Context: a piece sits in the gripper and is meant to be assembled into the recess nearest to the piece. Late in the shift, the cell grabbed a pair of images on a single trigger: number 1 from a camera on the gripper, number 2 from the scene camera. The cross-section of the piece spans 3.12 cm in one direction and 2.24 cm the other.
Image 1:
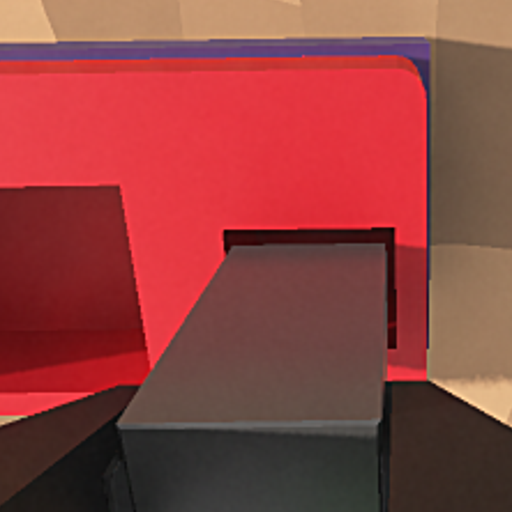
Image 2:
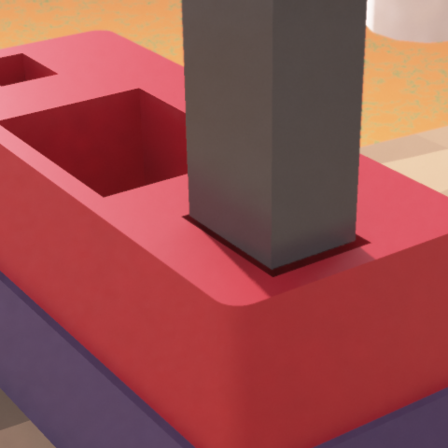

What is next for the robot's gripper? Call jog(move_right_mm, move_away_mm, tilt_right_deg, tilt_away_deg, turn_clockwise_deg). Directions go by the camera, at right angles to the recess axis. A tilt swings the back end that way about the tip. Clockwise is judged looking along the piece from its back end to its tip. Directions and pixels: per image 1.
jog(-0.3, -0.9, 0, 0, 0)
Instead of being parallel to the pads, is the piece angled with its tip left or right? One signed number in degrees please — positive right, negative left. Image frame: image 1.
0
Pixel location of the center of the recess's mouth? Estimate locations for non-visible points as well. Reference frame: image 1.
(312, 291)
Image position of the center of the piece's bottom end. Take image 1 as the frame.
(312, 296)
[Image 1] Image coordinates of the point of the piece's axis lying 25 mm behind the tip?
(301, 338)
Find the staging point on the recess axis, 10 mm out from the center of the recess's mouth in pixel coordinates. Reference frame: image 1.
(308, 306)
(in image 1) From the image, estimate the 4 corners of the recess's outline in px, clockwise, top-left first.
(221, 230), (395, 227), (397, 348), (235, 351)
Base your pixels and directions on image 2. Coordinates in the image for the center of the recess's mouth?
(274, 229)
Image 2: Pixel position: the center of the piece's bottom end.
(270, 229)
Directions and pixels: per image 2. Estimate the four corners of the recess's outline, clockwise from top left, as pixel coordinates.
(180, 216), (275, 187), (371, 242), (272, 277)
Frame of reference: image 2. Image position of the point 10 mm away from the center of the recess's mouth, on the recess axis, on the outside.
(274, 187)
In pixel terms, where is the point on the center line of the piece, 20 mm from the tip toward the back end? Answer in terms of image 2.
(271, 143)
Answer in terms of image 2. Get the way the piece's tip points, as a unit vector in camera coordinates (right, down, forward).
[0.00, 0.84, 0.54]
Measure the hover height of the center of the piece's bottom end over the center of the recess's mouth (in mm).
0.2
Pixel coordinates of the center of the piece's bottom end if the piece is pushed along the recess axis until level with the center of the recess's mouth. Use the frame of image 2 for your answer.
(270, 230)
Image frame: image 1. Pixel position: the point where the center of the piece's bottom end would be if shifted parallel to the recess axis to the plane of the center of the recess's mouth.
(312, 296)
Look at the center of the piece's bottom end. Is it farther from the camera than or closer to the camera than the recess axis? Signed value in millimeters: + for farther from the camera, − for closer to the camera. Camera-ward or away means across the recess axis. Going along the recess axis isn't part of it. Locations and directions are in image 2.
-0.6
